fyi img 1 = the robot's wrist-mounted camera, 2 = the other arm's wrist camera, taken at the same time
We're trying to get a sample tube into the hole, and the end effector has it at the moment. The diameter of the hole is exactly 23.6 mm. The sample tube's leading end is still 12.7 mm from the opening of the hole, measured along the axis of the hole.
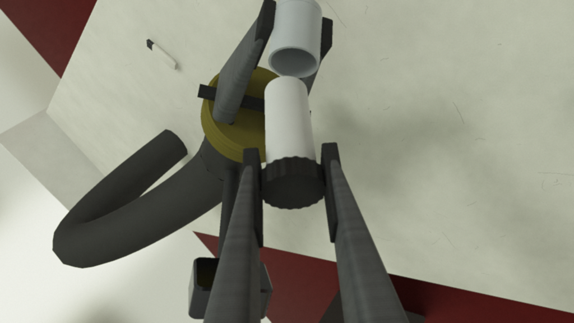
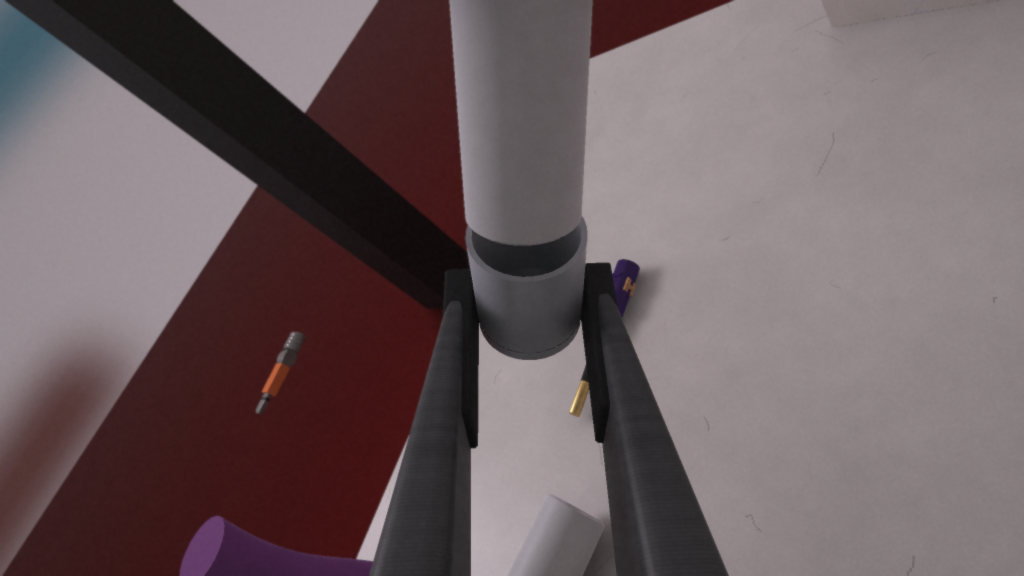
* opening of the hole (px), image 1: (293, 63)
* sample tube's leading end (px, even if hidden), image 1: (285, 91)
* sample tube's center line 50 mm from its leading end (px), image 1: (291, 170)
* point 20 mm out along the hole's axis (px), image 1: (290, 97)
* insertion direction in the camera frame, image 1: [0.08, -0.93, 0.35]
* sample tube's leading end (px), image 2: (523, 218)
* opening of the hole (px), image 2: (526, 233)
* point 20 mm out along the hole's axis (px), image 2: (523, 162)
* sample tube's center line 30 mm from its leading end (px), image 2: (521, 55)
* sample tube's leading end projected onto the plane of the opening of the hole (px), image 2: (525, 260)
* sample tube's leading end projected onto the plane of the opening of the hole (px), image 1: (287, 71)

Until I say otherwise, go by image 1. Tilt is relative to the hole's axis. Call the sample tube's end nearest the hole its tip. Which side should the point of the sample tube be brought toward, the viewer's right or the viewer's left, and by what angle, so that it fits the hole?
The viewer's right, 7°

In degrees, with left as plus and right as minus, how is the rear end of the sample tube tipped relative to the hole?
-7°

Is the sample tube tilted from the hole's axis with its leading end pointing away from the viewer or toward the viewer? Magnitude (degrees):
away, 17°

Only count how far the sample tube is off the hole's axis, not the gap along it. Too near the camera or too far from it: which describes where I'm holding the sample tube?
Too far from it.

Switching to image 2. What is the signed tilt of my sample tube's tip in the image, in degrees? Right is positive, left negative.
-2°
